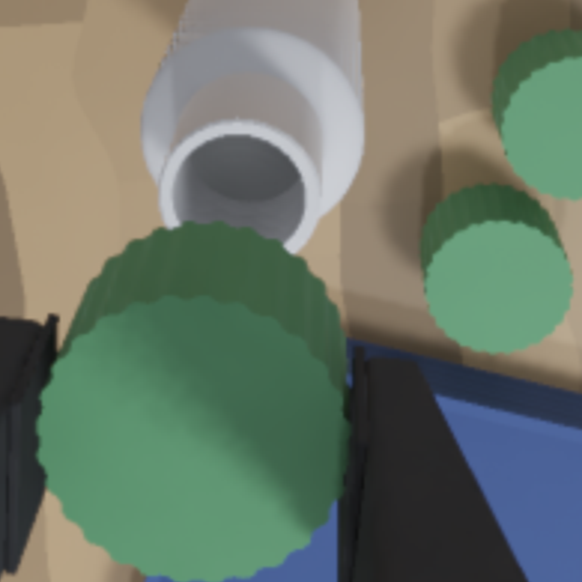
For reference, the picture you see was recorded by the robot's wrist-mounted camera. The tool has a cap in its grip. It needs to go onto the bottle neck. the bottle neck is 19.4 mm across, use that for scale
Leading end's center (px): (208, 350)
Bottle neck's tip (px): (238, 197)
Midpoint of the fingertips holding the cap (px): (199, 409)
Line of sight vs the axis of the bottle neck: 22.0 degrees
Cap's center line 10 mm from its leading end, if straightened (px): (197, 406)
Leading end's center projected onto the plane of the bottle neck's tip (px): (238, 197)

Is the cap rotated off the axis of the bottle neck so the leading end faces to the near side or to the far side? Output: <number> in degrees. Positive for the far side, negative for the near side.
+3.7

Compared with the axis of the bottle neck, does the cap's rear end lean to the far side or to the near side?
Near side

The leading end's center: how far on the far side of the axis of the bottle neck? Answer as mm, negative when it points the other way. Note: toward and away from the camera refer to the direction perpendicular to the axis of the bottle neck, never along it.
0.0
